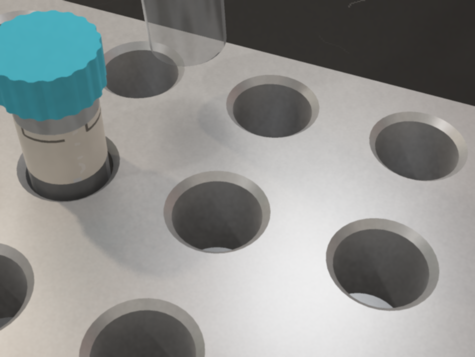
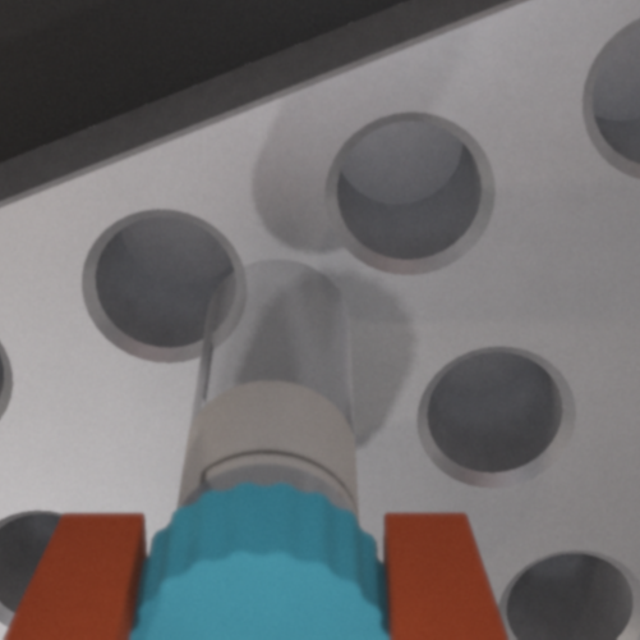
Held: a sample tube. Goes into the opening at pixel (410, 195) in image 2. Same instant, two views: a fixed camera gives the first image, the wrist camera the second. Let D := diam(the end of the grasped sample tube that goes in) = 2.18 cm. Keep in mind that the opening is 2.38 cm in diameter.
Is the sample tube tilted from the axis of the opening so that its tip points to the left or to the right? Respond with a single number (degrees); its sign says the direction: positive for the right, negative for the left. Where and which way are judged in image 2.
0
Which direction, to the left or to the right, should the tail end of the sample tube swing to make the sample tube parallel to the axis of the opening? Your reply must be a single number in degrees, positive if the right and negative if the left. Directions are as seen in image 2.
0
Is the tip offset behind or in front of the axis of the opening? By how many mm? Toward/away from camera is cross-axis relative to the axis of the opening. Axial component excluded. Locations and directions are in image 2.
12 mm behind
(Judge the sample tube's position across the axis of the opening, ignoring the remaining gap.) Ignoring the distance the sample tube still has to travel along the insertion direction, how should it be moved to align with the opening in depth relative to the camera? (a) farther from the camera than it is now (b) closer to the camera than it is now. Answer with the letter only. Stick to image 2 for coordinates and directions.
b
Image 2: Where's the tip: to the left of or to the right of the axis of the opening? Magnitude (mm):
22 mm left
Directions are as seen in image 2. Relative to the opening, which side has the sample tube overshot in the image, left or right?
Left
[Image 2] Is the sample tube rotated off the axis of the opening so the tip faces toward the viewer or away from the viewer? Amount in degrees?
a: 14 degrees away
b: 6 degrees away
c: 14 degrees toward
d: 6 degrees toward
d
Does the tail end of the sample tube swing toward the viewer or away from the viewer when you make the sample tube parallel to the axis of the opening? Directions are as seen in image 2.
Toward
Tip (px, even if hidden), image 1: [188, 42]
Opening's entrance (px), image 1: [272, 104]
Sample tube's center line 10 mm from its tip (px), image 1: [184, 14]
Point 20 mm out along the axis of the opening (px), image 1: [276, 51]
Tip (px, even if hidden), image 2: [278, 319]
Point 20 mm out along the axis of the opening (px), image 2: [418, 236]
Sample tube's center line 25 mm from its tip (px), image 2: [273, 408]
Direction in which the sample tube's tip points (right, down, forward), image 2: [0.00, -0.46, 0.89]
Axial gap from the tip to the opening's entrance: 19 mm
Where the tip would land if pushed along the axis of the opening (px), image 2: [281, 274]
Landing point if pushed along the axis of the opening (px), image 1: [189, 94]
